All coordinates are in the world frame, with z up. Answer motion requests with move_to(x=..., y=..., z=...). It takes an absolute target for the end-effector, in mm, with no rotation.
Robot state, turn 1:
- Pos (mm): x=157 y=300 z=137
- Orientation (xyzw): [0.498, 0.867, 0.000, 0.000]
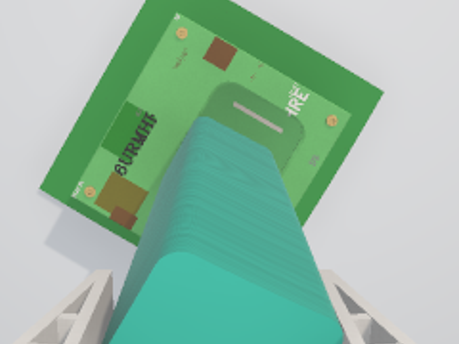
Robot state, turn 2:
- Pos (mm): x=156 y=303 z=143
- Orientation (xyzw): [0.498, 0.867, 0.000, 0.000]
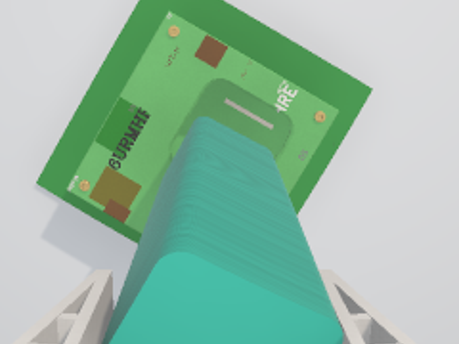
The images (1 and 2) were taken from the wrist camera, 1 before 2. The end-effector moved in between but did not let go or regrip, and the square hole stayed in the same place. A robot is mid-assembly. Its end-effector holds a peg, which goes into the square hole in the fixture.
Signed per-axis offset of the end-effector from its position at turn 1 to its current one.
x=-1 y=3 z=6

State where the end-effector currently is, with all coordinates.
x=156 y=303 z=143

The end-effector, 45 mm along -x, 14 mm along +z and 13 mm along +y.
move_to(x=111, y=316, z=157)
